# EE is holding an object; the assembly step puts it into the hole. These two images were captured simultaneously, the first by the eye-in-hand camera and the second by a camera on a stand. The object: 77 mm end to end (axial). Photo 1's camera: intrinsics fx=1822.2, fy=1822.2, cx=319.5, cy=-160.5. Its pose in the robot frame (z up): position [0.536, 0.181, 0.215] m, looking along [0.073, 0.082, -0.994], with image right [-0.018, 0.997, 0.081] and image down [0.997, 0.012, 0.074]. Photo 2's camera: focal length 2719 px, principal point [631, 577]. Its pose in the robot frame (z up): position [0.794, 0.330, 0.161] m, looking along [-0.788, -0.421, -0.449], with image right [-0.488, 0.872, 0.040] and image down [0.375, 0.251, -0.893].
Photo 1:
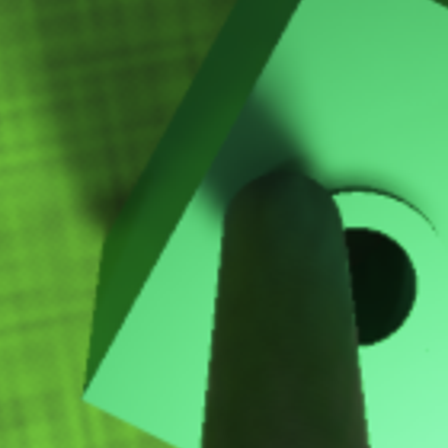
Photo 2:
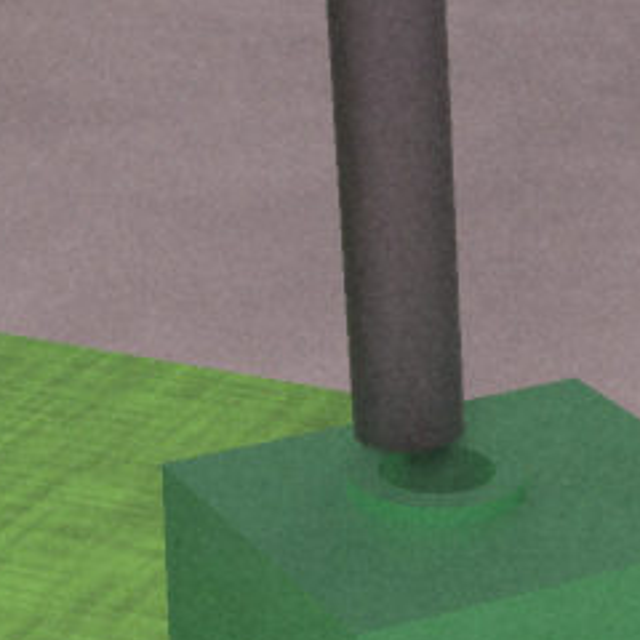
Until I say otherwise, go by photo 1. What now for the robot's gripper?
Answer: Swing the object's rear end 3 degrees right, pivoting on its tip. Move the object 5 mm right and 7 mm farther from the camera. Then push it straight in.
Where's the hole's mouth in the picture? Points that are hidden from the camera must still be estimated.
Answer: [356, 287]
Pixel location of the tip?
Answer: [283, 231]
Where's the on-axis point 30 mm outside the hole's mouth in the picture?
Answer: [395, 412]
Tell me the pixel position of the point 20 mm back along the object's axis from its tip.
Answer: [283, 304]
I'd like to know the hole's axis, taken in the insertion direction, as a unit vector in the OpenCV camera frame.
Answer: [-0.08, -0.07, 0.99]
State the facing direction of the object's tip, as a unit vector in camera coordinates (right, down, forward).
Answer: [-0.02, -0.08, 1.00]
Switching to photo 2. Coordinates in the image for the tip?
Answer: [409, 429]
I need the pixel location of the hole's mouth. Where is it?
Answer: [437, 469]
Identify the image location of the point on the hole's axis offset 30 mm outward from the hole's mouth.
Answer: [440, 174]
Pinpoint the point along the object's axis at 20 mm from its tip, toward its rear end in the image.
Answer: [399, 239]
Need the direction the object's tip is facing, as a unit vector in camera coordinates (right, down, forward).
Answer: [0.01, 0.90, 0.43]
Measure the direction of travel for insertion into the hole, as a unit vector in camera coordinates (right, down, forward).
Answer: [-0.04, 0.89, 0.45]
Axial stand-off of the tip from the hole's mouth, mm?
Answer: 0 mm
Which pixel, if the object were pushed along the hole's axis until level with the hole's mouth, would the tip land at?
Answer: [409, 434]
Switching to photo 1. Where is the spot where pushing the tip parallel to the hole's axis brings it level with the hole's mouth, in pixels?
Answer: [282, 229]
